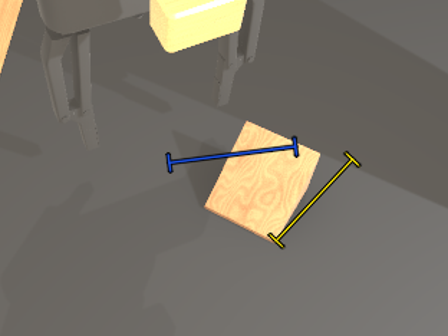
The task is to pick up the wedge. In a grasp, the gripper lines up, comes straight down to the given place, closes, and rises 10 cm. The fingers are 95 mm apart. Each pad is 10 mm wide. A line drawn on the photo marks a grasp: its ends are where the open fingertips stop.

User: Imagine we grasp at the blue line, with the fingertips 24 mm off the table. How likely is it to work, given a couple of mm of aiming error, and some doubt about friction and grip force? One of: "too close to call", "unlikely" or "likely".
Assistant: unlikely
